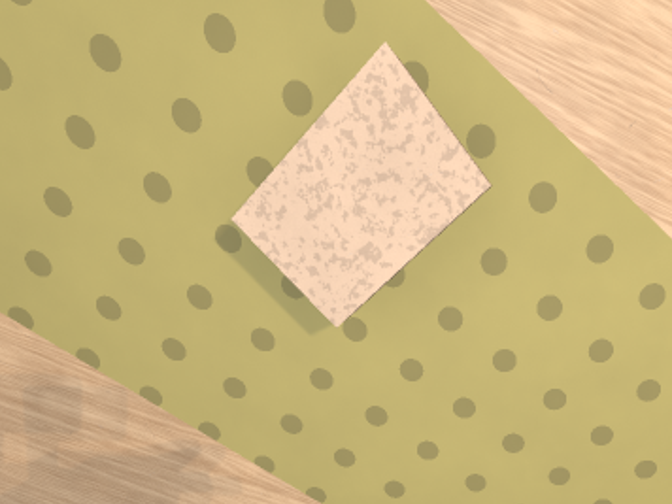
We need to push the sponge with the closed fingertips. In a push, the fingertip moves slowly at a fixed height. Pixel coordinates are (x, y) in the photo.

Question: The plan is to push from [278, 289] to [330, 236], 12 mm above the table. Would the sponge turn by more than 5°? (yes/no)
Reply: no
